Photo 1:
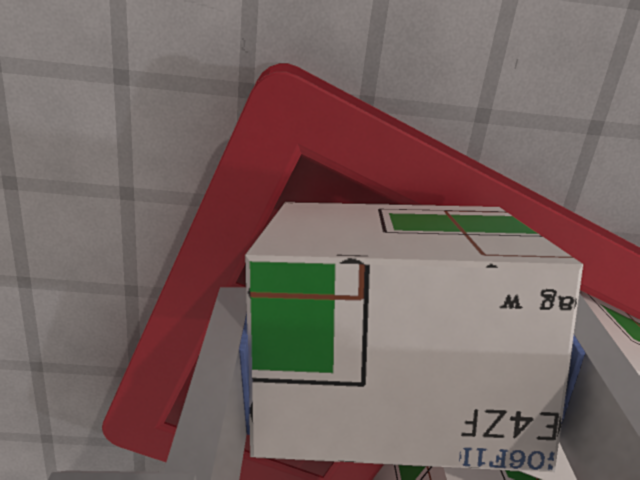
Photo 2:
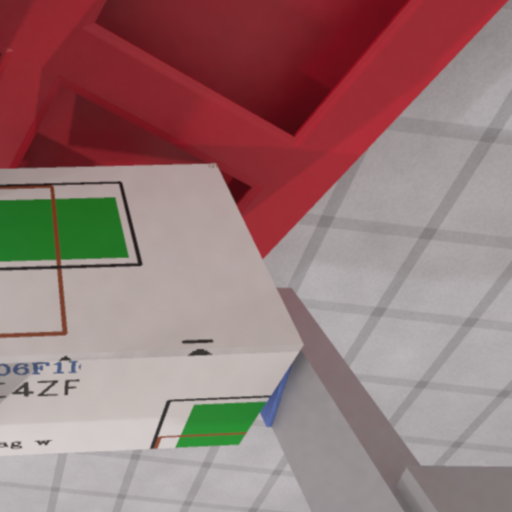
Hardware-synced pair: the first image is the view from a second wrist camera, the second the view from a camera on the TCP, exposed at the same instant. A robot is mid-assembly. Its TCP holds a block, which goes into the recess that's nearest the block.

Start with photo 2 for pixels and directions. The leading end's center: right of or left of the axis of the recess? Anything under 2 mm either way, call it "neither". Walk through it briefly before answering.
Leading end at (96, 223), recess at (118, 203)
Gap along the axis ≈ 7.6 mm
Pushed straight in, it lands at (95, 207)
Its miss has a component of 23.0 px left
Scale that way ≈ 3.96 px/mm
Offset = 23.0 / 3.96 = 5.8 mm
=> left
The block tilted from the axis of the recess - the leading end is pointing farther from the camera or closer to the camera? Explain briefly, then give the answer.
Leading end at (96, 223)
30 mm back along its center line: (114, 324)
If it were straight, that would be at (102, 304)
The difference has a component of 23.6 px farther from the camera
At about 3.82 px/mm, that's 23.6 / 3.82 = 6.2 mm
Its tail end leans asin(6.2 / 30) = 12° that way, so its leading end points closer to the camera
=> closer
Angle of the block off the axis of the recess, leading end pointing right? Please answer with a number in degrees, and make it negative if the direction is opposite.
-4
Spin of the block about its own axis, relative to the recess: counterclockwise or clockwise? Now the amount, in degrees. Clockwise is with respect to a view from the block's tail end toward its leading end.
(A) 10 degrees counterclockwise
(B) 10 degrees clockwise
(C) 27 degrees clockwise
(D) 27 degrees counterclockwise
D
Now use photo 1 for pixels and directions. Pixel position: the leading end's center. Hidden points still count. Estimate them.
(387, 275)
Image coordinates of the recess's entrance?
(361, 266)
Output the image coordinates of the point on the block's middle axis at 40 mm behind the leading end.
(401, 346)
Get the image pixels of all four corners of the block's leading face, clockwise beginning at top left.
(288, 205), (494, 209), (482, 342), (289, 335)
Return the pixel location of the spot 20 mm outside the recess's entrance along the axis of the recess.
(369, 307)
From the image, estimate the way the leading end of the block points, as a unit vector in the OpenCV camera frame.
[0.07, -0.24, 0.97]
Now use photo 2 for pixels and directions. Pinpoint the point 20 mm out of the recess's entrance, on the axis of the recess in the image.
(124, 248)
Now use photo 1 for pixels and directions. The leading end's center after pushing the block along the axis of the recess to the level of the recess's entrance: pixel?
(383, 261)
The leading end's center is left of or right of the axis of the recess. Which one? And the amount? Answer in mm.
right, 5.8 mm
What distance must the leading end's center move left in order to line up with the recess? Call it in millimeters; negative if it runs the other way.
5.8
